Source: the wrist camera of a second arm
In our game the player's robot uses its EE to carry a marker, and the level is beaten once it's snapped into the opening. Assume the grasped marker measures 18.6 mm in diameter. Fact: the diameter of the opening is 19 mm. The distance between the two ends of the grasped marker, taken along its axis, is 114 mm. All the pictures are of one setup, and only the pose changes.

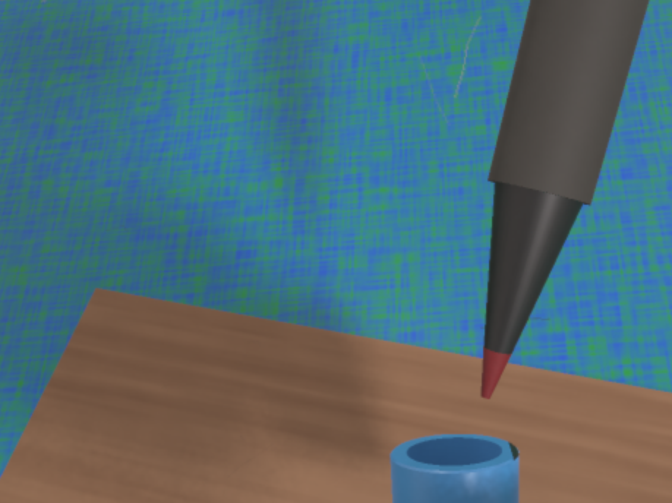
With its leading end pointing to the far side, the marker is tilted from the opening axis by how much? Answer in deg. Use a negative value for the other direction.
4.3

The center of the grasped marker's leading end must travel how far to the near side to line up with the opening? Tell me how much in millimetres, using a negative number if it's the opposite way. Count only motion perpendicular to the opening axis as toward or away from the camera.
-0.8
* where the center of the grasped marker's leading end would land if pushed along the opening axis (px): (486,451)

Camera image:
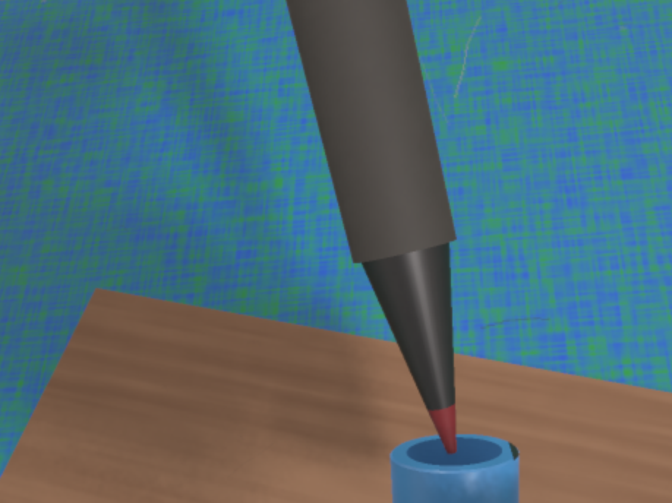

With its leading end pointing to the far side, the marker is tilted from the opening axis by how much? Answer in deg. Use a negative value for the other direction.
3.5

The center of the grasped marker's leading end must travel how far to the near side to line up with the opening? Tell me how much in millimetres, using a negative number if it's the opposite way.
-4.2
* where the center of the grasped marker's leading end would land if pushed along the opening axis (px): (452,457)

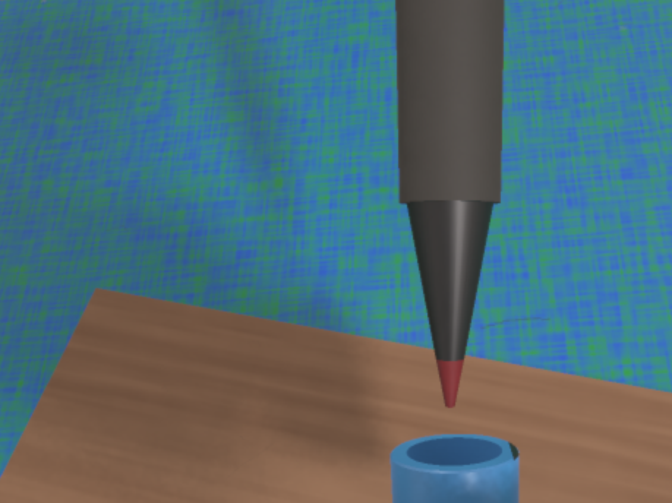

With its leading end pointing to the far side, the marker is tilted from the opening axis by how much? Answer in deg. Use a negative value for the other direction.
1.4

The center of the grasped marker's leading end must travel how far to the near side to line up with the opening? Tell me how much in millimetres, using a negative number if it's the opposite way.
1.7
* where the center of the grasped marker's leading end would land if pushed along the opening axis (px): (451,448)

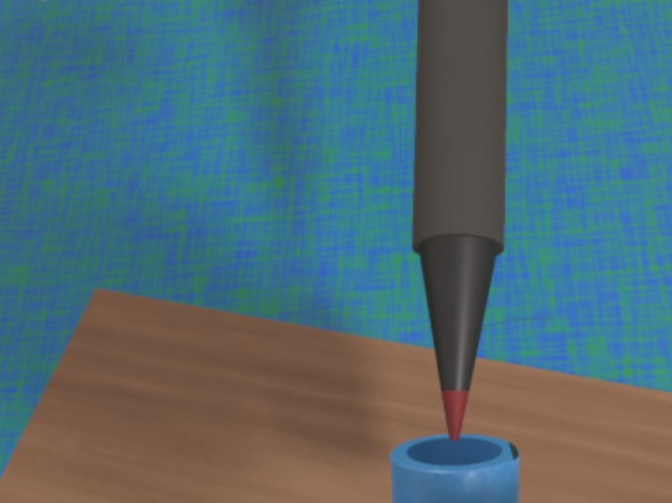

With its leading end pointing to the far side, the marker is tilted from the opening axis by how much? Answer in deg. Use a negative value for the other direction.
-16.6

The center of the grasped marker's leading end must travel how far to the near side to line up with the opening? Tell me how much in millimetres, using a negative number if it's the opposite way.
0.0
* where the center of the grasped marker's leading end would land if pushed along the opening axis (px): (454,450)

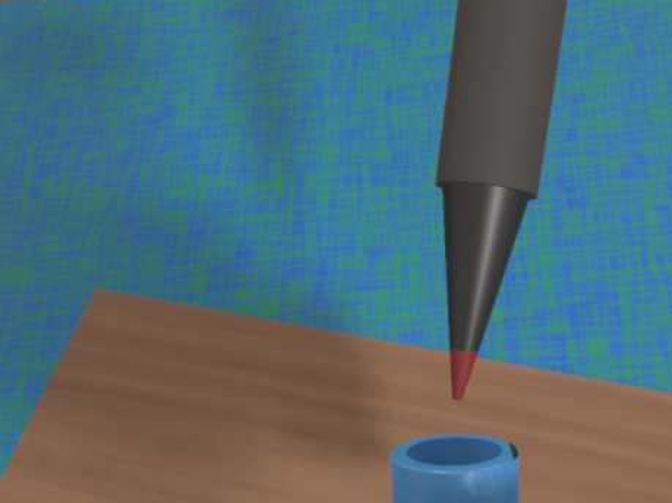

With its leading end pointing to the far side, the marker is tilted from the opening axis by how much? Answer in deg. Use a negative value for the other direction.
-2.1

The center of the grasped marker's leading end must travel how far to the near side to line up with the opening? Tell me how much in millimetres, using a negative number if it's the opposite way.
-1.9
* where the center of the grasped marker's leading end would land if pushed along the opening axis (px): (458,453)

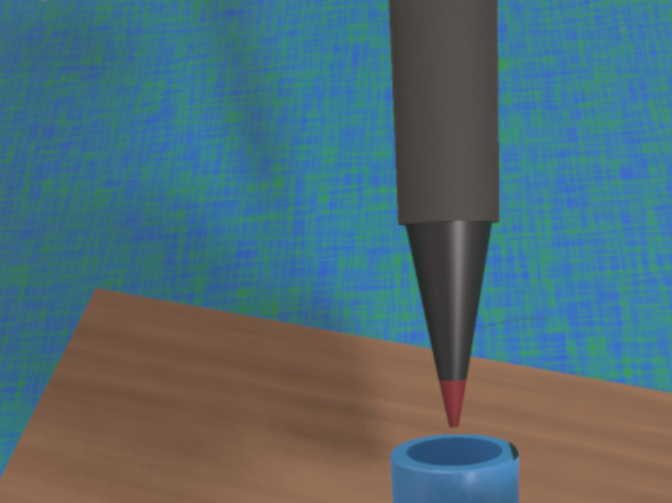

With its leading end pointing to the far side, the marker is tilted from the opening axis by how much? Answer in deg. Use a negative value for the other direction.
0.0

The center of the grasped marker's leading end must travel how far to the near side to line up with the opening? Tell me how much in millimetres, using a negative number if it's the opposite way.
0.0
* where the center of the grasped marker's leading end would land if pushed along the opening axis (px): (454,450)

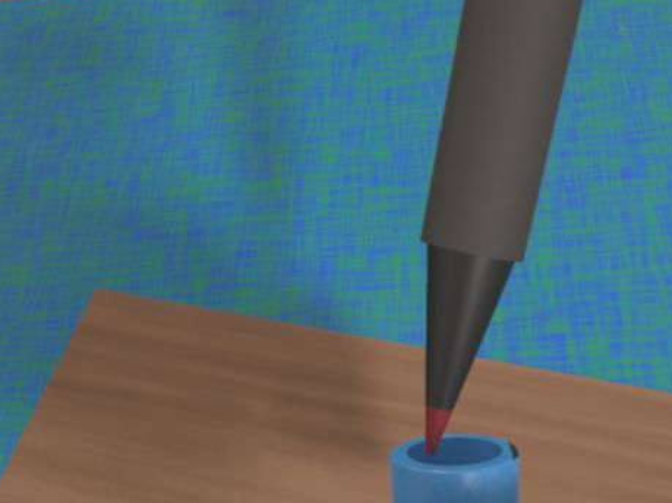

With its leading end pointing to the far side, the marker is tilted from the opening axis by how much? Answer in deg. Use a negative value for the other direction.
3.5

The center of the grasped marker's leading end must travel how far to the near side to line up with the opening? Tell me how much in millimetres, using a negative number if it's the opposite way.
-3.6
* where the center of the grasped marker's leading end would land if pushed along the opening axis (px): (429,456)

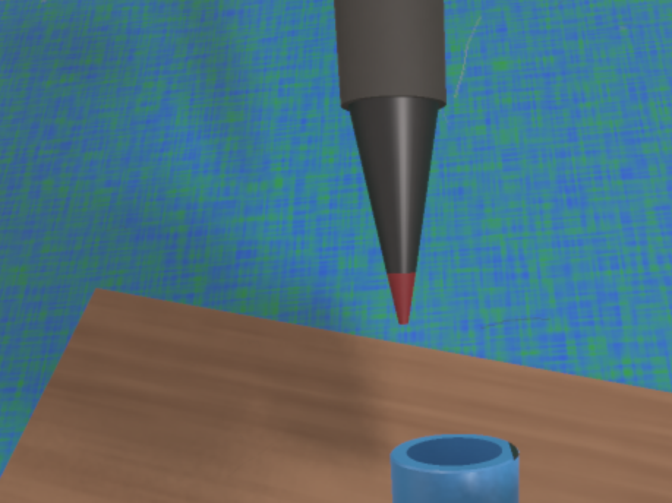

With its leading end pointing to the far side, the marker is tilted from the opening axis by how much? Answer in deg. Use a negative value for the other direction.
2.1

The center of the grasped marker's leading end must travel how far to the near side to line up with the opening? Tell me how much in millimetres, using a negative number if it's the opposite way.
1.6
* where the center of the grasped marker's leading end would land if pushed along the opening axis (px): (408,449)
